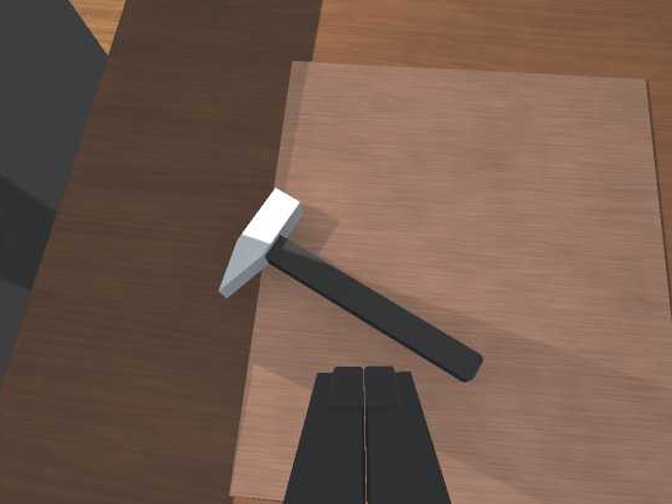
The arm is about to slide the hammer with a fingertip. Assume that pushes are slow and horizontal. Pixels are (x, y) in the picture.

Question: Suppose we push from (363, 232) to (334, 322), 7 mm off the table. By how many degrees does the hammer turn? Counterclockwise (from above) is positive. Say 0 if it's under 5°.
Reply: -37
